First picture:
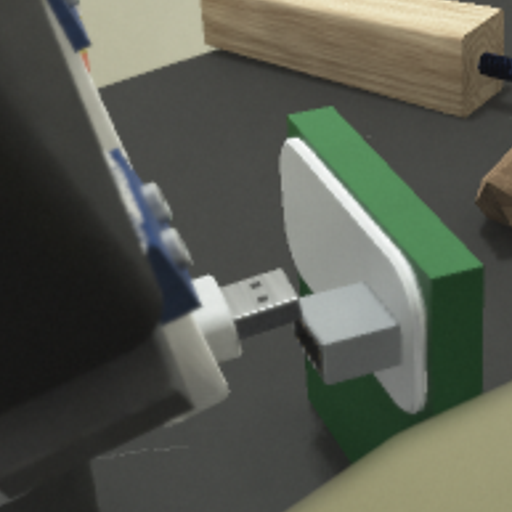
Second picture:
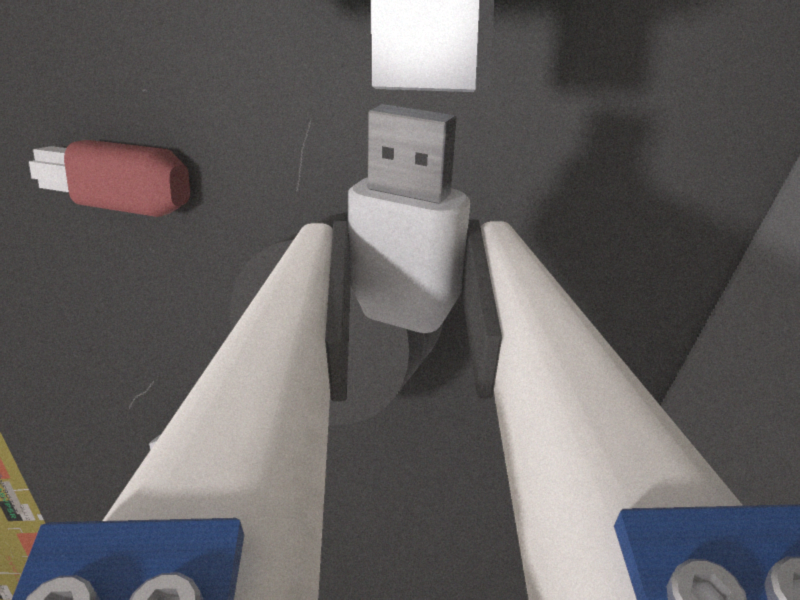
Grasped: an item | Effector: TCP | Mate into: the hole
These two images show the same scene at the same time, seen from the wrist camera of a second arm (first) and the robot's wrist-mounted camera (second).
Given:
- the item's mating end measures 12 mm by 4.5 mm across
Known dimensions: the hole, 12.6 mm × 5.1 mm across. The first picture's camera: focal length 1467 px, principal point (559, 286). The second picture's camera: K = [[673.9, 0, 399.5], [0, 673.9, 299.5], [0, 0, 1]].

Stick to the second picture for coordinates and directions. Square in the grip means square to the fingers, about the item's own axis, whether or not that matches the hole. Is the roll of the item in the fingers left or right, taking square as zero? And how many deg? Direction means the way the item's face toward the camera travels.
26° left
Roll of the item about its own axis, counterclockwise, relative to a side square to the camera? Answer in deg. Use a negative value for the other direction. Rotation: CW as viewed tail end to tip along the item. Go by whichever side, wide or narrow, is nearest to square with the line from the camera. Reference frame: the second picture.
23
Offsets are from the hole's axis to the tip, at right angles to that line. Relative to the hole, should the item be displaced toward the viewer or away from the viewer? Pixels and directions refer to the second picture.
Away from the viewer
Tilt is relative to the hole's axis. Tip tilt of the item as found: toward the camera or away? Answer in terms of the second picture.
As found, the tip is tilted 10° toward the camera.
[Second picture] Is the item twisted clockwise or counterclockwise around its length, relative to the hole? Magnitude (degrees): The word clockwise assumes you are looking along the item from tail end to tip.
4° counterclockwise
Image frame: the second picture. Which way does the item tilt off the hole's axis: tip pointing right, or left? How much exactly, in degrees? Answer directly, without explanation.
2° right
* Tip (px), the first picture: (293, 292)
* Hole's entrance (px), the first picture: (308, 342)
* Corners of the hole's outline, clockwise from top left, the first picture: (295, 313), (319, 348), (321, 371), (296, 336)
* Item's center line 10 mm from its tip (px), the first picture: (238, 310)
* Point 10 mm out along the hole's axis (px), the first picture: (255, 356)
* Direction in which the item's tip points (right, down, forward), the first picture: [0.91, -0.31, 0.28]
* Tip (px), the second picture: (412, 112)
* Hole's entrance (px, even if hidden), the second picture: (431, 88)
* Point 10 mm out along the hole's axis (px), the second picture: (430, 153)
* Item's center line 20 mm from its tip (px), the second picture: (406, 239)
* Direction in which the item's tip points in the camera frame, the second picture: [0.03, -0.86, -0.51]
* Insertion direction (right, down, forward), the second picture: [0.00, -0.93, -0.36]
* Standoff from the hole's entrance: 2.5 mm
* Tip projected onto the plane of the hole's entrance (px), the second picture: (412, 94)
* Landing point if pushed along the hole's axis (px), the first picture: (306, 289)
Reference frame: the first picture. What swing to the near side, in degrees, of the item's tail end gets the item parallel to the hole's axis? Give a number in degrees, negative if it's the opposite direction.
9
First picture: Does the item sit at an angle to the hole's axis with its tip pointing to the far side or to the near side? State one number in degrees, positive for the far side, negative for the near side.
-9
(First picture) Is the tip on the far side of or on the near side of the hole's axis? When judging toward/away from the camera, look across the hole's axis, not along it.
Near side
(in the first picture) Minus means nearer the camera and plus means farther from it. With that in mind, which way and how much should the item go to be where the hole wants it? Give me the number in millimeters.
+7.9 mm
